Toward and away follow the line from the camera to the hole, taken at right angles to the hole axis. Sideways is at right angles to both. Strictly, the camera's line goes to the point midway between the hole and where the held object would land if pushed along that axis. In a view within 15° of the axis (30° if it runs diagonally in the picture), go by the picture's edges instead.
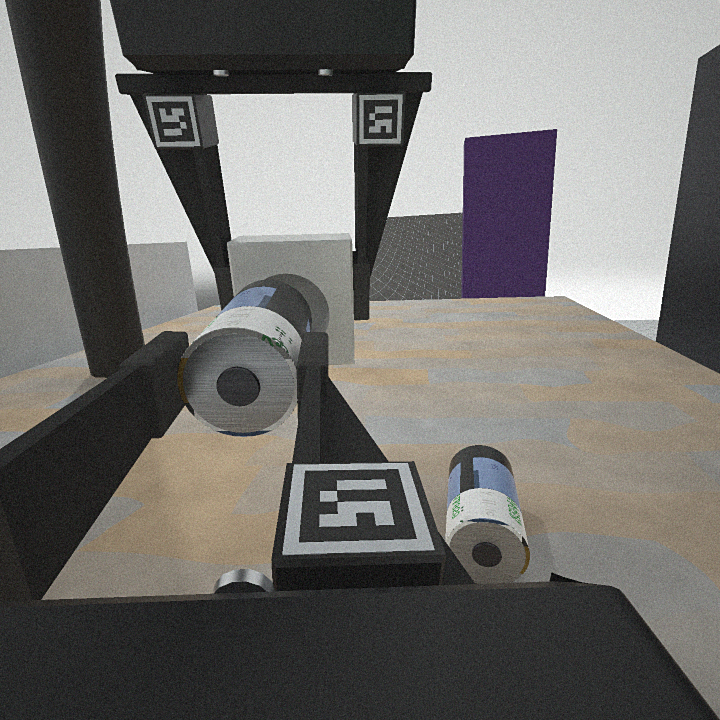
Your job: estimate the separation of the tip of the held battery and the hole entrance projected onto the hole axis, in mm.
10.3 mm

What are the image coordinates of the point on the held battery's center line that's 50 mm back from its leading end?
(247, 369)

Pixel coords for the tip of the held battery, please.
(271, 319)

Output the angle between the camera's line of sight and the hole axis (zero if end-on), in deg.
17°

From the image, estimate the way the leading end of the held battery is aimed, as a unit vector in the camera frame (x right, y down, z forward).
[-0.04, -0.38, 0.93]

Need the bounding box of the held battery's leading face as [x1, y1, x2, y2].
[230, 279, 311, 356]

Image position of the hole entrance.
(287, 315)

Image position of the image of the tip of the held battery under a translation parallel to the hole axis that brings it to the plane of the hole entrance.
(274, 312)
